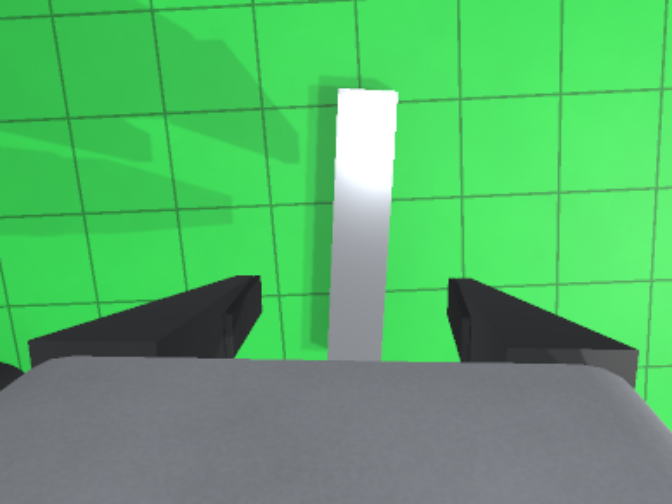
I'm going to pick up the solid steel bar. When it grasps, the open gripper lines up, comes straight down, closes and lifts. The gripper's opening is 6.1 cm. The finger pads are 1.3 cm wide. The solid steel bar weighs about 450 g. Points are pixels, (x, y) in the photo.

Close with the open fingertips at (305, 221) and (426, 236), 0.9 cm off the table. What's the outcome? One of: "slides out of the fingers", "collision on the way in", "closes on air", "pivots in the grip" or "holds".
holds
